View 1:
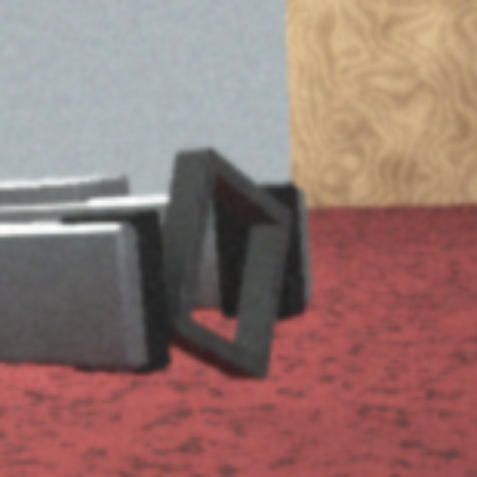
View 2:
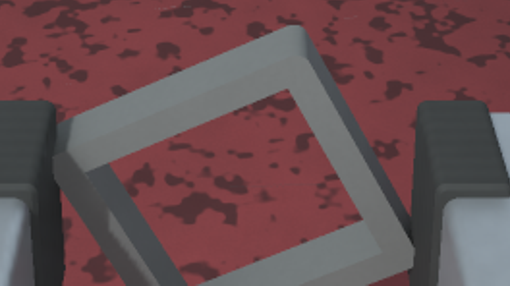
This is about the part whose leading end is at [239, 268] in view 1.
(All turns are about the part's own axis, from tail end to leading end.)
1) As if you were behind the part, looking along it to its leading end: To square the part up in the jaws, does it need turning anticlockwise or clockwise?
clockwise
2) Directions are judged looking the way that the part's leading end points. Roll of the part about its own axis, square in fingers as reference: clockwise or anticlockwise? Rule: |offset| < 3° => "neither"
anticlockwise
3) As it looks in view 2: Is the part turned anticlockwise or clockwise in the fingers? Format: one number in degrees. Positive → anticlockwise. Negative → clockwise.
26
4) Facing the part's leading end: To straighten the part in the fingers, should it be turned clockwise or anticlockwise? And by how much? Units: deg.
anticlockwise, 26°
